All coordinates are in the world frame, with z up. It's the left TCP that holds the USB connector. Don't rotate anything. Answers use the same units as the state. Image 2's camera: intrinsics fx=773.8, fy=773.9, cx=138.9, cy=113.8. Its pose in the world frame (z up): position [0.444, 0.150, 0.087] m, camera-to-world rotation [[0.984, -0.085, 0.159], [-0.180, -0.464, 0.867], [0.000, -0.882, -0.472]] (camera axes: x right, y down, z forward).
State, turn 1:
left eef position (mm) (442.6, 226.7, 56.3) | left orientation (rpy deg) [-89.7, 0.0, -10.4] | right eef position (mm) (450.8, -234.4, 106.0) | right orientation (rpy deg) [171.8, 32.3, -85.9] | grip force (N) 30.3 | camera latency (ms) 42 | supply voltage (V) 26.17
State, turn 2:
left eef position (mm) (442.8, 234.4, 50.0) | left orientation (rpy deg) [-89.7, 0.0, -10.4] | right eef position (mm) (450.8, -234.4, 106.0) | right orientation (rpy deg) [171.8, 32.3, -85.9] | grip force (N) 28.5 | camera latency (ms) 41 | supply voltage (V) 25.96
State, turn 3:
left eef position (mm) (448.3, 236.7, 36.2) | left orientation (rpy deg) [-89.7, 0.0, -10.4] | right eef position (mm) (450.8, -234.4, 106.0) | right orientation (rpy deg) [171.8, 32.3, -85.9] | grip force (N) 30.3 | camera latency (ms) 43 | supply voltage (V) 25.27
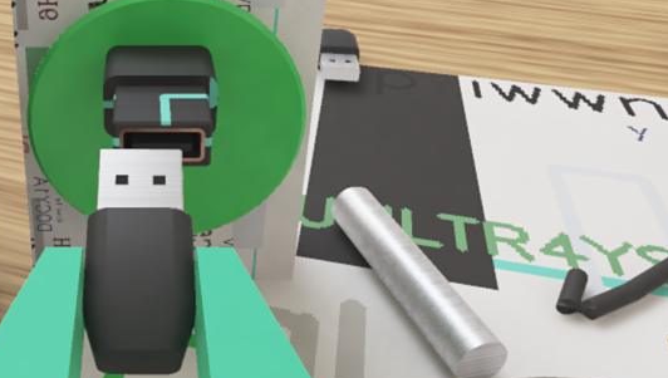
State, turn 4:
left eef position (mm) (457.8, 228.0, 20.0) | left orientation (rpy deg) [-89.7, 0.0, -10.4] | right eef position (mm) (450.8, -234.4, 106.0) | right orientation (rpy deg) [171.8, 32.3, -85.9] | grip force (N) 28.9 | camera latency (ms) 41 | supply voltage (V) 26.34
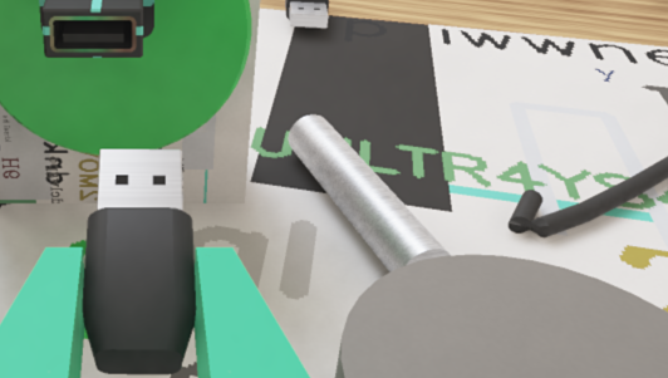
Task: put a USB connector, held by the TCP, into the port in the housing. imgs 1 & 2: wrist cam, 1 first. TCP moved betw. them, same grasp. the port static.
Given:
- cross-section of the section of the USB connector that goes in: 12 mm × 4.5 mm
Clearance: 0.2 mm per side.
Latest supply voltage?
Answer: 26.34 V
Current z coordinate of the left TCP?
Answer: 20.0 mm
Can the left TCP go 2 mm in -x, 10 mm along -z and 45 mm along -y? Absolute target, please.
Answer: (455.8, 183.0, 10.0)
